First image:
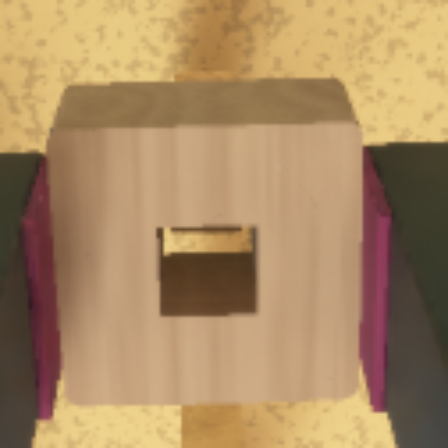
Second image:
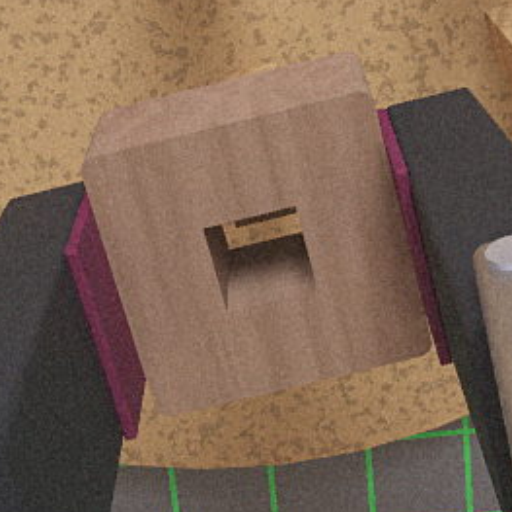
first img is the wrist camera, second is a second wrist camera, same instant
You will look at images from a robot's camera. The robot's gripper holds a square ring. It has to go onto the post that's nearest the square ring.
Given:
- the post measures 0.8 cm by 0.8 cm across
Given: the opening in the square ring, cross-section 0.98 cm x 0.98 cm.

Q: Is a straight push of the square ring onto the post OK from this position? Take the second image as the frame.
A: Yes. It's lined up and straight, so push it straight on.
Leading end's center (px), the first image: (206, 211)
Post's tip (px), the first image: (205, 200)
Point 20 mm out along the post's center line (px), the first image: (206, 274)
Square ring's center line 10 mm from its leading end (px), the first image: (207, 248)
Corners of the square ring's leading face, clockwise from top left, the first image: (61, 83), (345, 76), (342, 329), (77, 336)
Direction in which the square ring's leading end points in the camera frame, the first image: [-0.03, -0.28, 0.96]
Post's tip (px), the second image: (260, 189)
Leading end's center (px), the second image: (259, 201)
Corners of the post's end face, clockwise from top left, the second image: (218, 167), (284, 151), (300, 212), (235, 228)
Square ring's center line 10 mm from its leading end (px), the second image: (260, 236)
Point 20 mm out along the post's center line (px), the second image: (262, 261)
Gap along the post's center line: 3.6 mm
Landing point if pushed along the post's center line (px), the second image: (259, 190)
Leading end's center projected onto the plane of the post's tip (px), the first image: (206, 199)
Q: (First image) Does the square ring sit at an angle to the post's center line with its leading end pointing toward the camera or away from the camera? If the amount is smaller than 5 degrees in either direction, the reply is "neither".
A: neither
